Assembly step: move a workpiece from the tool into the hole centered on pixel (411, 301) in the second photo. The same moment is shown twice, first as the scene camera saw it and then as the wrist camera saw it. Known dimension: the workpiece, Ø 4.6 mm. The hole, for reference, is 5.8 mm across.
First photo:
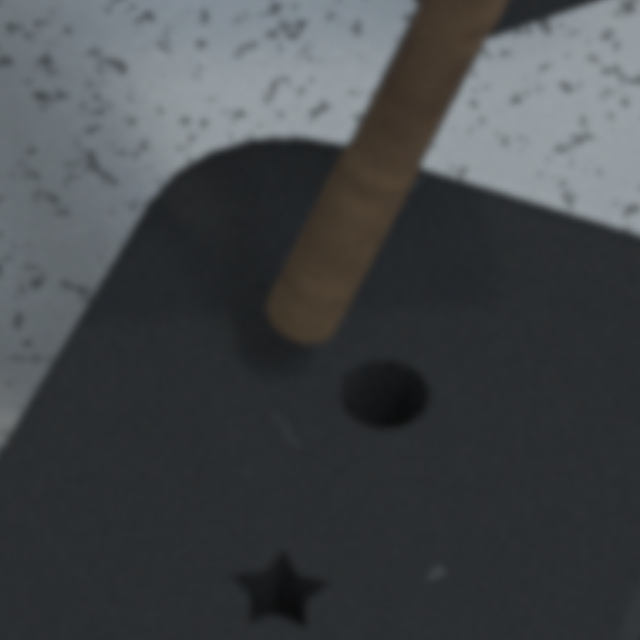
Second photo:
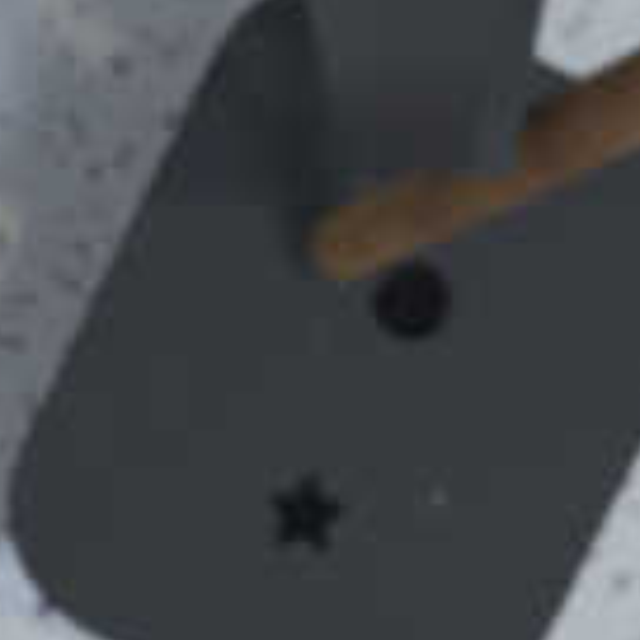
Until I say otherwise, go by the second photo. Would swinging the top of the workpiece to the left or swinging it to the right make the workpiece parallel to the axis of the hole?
left
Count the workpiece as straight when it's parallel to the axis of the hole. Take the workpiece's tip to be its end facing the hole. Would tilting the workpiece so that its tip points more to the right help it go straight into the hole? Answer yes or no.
yes
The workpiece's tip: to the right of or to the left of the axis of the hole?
left
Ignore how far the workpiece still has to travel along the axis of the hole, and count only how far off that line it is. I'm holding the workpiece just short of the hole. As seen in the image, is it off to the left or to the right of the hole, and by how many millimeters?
To the left, 5.2 mm
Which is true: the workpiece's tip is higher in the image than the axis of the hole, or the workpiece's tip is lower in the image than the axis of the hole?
higher
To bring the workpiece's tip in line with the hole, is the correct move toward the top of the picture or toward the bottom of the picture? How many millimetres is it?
3.0 mm down
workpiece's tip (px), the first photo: (300, 317)
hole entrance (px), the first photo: (384, 394)
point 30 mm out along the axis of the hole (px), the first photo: (405, 62)
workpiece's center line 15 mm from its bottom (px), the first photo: (383, 156)
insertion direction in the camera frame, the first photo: [0.09, 0.62, 0.78]
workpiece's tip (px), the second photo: (341, 248)
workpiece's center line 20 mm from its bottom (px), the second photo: (451, 192)
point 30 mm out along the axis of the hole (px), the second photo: (442, 230)
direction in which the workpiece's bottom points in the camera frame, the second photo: [-0.31, -0.05, 0.95]
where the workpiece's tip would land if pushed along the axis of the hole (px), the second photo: (339, 258)
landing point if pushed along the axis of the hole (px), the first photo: (298, 361)
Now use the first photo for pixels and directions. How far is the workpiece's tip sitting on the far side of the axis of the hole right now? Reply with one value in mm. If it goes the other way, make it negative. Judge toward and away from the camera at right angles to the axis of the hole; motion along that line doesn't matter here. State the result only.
2.5
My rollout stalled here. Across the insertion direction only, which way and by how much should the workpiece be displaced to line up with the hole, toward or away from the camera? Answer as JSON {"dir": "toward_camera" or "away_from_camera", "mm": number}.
{"dir": "toward_camera", "mm": 2.5}
